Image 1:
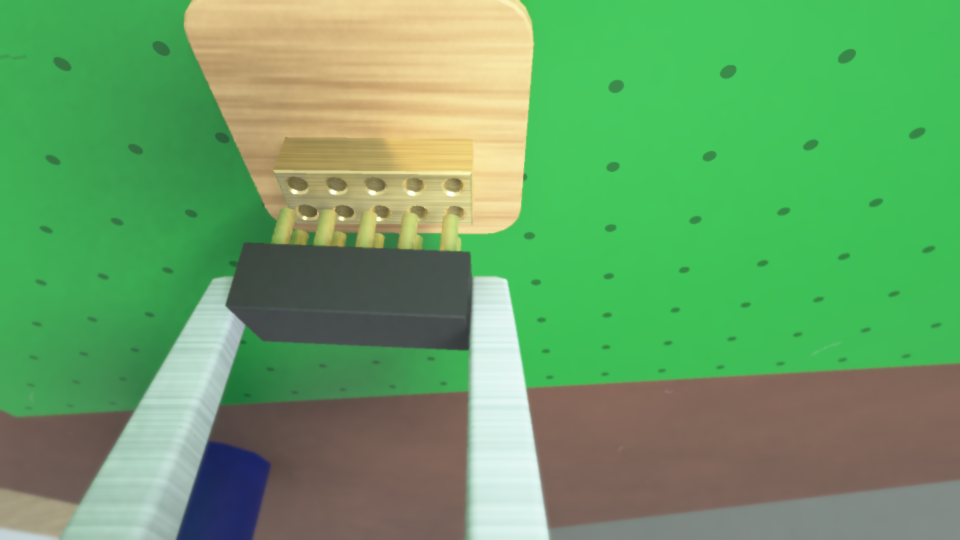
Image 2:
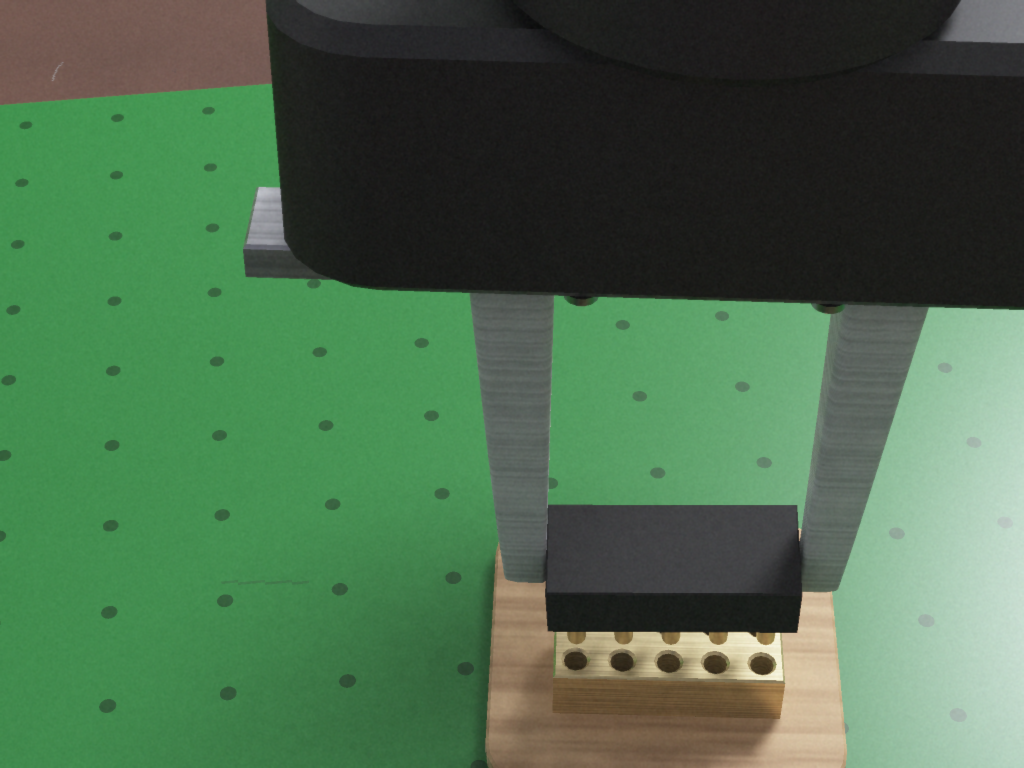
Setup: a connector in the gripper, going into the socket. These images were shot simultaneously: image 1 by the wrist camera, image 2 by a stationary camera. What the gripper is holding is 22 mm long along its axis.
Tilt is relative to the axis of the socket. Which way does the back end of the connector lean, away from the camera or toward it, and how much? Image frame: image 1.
Away from the camera, 9.9 degrees.
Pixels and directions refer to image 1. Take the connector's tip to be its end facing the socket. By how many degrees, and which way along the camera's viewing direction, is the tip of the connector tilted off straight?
9.9° toward the camera
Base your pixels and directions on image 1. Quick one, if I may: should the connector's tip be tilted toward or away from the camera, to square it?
Away
